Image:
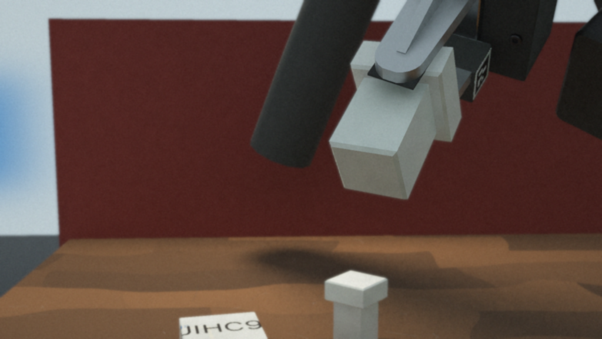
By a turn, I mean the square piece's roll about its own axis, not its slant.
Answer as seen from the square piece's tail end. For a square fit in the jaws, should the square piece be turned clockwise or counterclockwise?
Counterclockwise
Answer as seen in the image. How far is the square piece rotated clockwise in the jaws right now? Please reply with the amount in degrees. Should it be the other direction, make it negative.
-9
